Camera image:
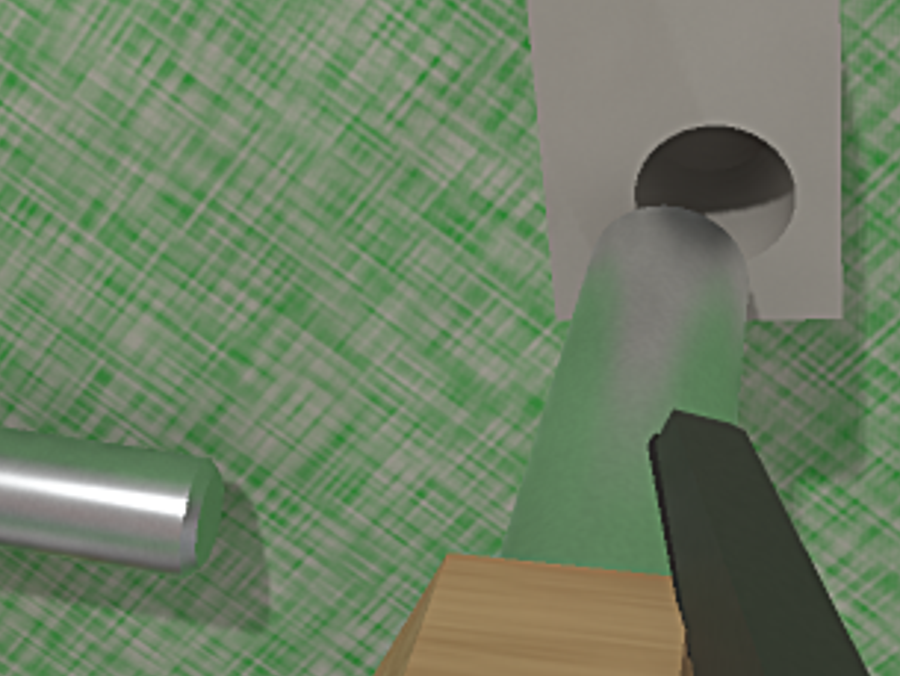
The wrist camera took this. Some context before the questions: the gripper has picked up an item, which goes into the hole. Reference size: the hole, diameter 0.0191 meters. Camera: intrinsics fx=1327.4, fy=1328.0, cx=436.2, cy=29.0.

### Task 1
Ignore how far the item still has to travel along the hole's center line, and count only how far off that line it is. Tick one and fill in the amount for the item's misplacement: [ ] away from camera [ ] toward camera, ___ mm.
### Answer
Away from camera, 8 mm

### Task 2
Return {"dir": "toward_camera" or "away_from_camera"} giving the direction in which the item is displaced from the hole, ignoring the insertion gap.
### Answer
{"dir": "away_from_camera"}

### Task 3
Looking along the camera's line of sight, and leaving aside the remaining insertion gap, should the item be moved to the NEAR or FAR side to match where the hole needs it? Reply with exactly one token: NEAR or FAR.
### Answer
NEAR

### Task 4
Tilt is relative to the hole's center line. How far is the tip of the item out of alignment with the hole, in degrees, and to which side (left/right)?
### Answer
6 degrees, right

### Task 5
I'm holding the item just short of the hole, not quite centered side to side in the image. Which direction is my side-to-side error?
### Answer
Leftward.

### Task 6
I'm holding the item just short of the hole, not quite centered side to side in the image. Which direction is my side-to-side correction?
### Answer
Rightward.
